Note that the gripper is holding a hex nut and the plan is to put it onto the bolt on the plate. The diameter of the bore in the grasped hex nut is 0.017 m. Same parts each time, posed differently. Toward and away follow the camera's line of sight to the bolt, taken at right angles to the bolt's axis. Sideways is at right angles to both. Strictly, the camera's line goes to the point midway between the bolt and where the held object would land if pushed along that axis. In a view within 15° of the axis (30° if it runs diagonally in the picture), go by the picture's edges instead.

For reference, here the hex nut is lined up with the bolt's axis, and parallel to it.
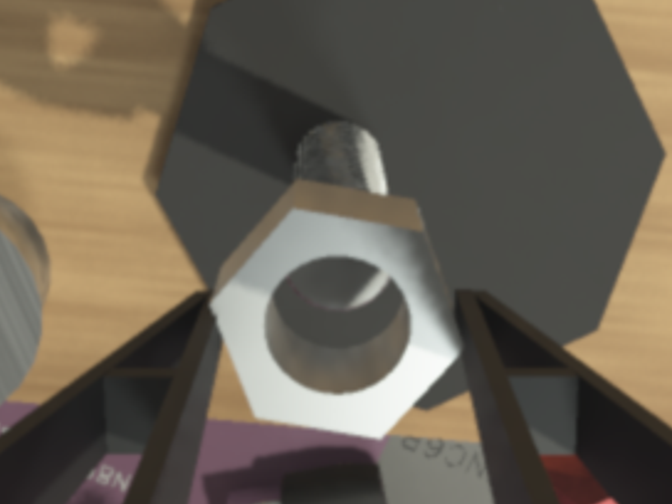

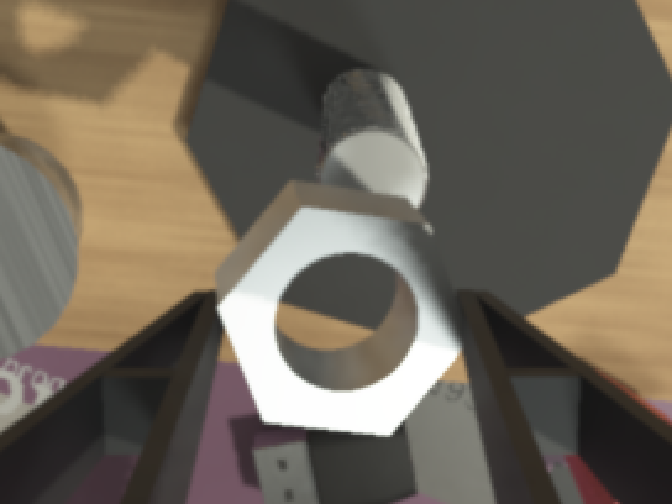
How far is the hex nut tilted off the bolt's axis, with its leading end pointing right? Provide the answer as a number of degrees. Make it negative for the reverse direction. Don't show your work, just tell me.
-8
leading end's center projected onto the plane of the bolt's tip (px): (332, 241)
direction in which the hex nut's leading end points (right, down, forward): [-0.14, -0.18, 0.97]

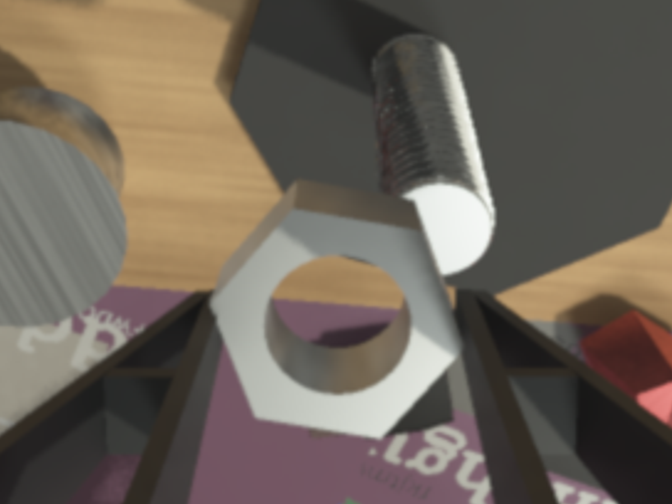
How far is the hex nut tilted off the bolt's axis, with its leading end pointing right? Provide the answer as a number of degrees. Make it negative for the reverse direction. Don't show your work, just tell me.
-1
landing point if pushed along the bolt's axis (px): (338, 225)
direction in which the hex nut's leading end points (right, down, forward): [0.00, -0.20, 0.98]

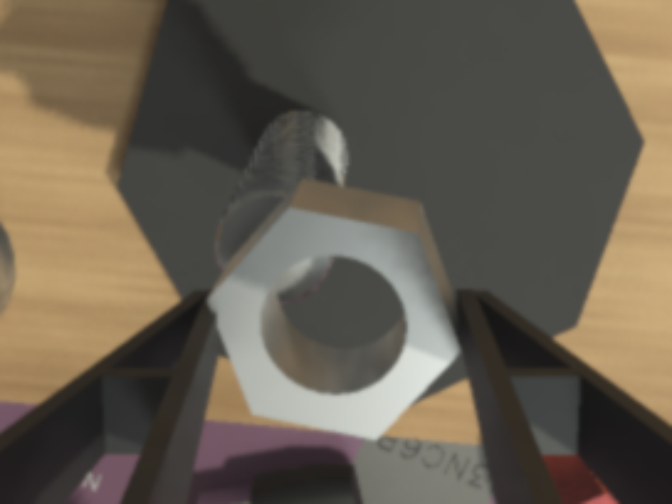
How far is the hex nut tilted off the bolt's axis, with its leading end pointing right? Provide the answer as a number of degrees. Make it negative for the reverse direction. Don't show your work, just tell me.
2
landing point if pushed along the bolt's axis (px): (343, 273)
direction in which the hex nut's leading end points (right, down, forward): [0.08, -0.20, 0.98]

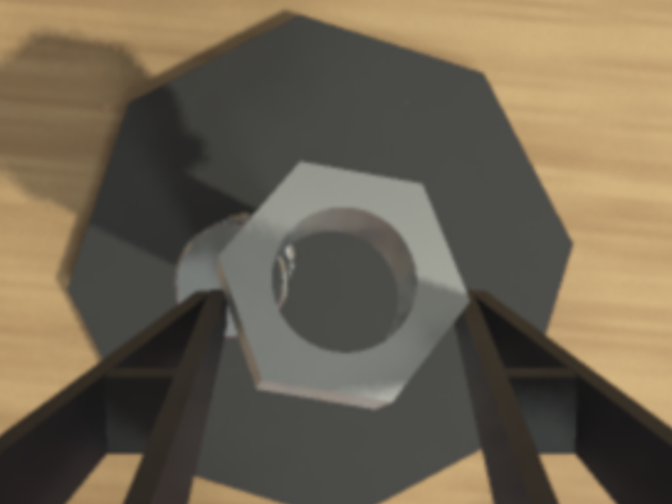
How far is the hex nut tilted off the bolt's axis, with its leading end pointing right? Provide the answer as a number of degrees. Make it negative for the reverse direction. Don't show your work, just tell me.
-5
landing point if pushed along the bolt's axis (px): (330, 287)
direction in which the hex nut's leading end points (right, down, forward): [-0.12, 0.30, 0.95]

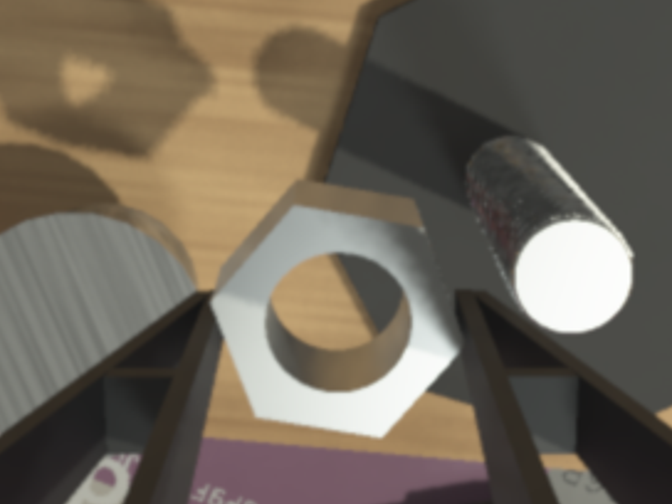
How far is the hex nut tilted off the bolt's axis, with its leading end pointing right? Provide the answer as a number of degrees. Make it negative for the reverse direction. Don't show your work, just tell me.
-1
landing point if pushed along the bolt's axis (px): (336, 284)
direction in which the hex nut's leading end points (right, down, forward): [-0.02, -0.18, 0.98]

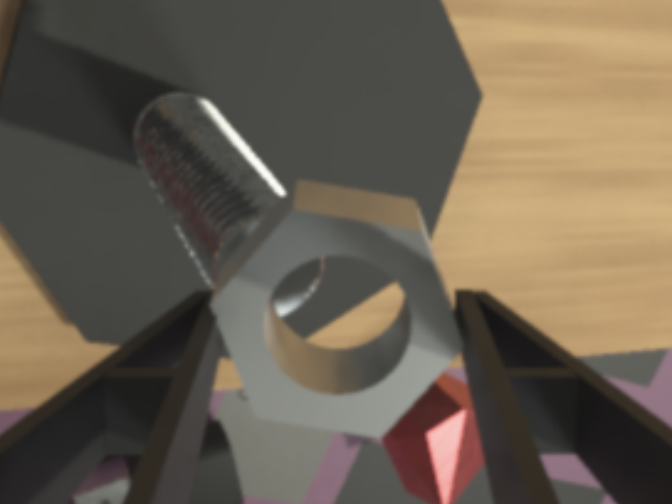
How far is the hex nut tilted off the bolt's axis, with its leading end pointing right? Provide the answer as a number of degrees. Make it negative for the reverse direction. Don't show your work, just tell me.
13
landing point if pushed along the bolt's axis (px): (314, 255)
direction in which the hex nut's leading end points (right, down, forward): [0.00, -0.20, 0.98]

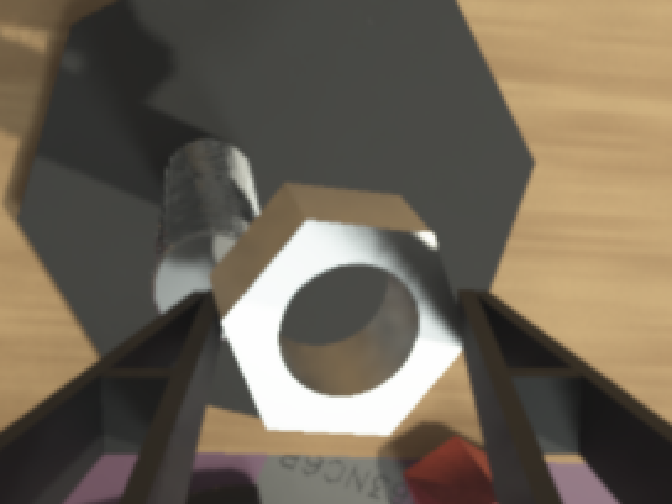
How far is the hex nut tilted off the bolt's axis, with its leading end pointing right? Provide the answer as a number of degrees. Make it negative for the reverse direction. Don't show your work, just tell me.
-6
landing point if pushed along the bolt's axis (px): (317, 264)
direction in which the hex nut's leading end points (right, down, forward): [-0.23, -0.27, 0.94]
